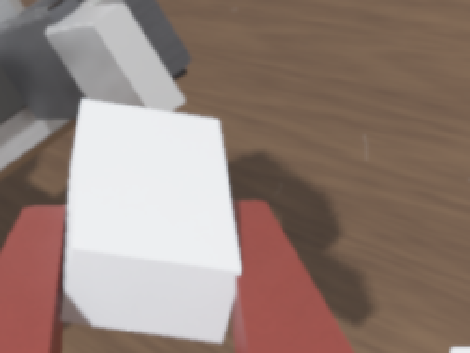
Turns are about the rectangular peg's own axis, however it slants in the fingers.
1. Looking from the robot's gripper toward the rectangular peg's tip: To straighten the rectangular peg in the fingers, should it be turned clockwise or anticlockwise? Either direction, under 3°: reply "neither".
anticlockwise
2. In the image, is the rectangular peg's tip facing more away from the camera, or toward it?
away
